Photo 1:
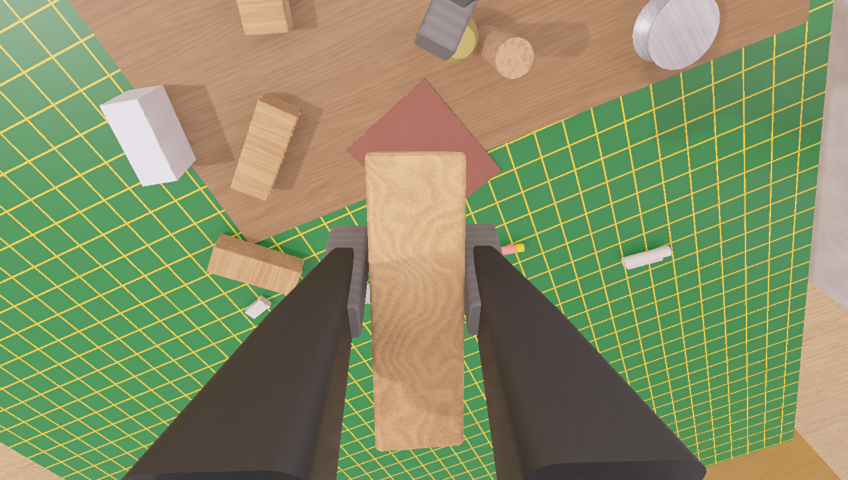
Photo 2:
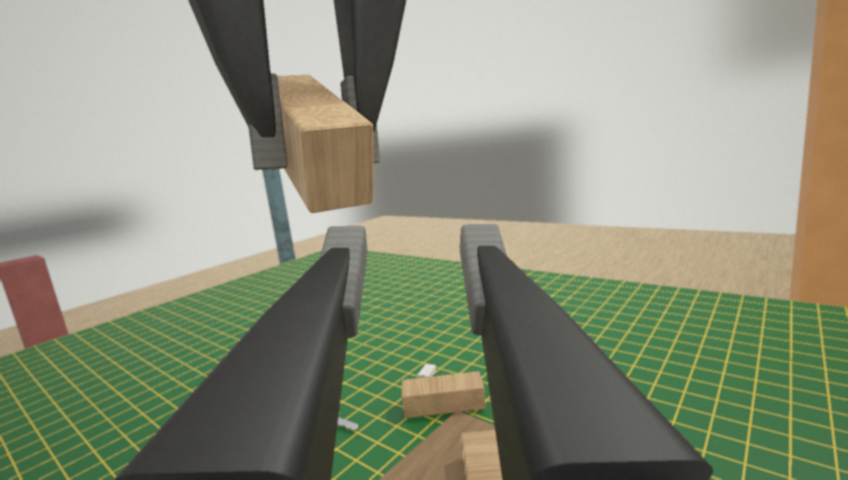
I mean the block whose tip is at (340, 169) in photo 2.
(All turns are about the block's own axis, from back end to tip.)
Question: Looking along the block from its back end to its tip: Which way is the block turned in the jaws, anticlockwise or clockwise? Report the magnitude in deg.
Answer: 4° clockwise

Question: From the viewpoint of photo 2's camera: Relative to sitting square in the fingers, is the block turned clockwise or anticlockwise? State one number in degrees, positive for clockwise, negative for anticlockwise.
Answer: -4

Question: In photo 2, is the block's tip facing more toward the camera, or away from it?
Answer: Toward

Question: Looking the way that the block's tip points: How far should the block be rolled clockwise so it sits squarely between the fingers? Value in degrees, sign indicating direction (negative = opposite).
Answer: -4

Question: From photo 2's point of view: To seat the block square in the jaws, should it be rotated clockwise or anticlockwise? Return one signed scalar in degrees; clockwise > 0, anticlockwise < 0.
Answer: 4
